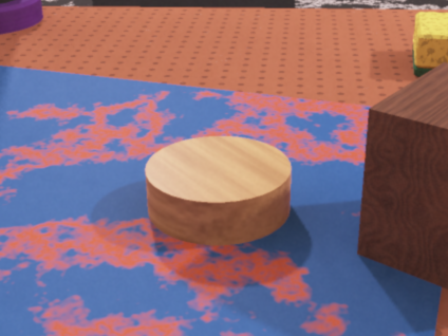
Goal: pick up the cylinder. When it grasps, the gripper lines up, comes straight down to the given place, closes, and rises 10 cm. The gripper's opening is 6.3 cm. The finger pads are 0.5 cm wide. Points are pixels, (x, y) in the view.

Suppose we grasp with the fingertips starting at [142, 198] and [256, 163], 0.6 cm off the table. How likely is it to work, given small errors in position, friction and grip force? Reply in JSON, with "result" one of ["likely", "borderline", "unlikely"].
{"result": "borderline"}
